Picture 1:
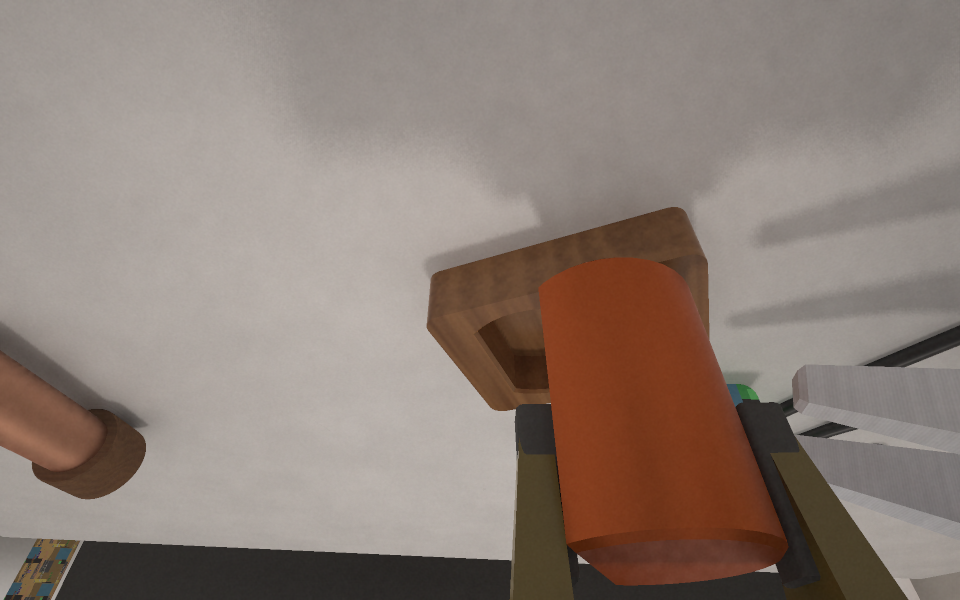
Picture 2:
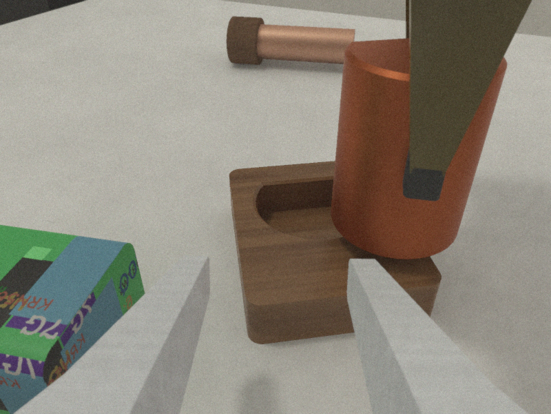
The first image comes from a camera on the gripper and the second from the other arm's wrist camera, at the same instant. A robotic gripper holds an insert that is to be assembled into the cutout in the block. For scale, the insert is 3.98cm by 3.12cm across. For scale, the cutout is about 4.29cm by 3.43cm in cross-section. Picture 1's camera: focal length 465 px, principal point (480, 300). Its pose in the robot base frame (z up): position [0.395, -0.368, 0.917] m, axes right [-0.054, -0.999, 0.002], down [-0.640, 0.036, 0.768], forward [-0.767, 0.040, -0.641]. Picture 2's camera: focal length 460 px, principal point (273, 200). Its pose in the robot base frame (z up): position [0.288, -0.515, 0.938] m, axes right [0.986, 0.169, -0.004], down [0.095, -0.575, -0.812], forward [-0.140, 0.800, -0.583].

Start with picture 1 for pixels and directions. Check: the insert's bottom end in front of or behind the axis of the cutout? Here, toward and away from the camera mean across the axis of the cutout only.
in front
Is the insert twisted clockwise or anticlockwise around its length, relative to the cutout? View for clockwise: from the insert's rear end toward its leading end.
anticlockwise
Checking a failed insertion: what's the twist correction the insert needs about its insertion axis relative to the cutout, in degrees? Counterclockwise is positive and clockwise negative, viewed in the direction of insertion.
-2°
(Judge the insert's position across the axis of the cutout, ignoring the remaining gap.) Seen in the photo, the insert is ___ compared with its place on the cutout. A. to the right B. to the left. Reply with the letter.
A
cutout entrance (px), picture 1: (539, 356)
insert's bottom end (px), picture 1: (603, 312)
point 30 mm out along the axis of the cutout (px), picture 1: (549, 456)
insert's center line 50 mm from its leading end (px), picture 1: (652, 536)
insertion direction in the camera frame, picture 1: [0.00, -0.77, 0.64]
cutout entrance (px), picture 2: (314, 198)
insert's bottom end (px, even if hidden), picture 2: (392, 219)
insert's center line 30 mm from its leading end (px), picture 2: (407, 136)
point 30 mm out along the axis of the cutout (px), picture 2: (319, 123)
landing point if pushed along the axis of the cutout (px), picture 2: (390, 230)
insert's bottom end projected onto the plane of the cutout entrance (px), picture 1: (600, 297)
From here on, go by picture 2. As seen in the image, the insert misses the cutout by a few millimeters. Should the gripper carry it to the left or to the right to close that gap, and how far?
To the left, 26.7 mm
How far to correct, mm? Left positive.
26.7 mm
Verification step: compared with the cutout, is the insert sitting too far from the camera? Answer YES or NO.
NO
